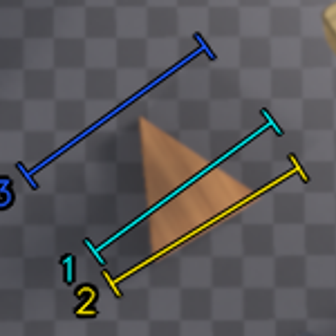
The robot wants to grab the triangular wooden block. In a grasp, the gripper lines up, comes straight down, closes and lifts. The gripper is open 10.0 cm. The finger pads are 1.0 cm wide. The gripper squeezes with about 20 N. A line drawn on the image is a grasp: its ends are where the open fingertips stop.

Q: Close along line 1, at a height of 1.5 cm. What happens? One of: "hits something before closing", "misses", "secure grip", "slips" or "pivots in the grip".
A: secure grip
